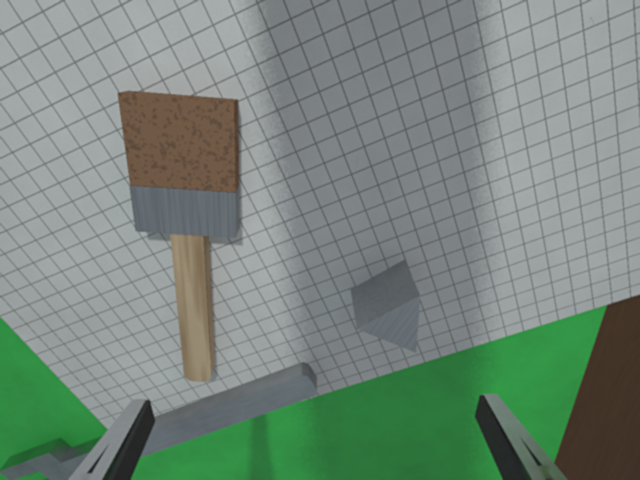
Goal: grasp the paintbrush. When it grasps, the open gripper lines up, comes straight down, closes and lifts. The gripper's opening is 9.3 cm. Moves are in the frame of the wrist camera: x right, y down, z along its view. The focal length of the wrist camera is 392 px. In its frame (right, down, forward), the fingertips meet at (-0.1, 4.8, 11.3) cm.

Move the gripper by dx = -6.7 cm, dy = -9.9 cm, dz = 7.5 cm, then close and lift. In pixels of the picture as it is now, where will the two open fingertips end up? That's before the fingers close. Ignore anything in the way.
(80, 134) and (275, 133)

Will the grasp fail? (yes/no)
yes
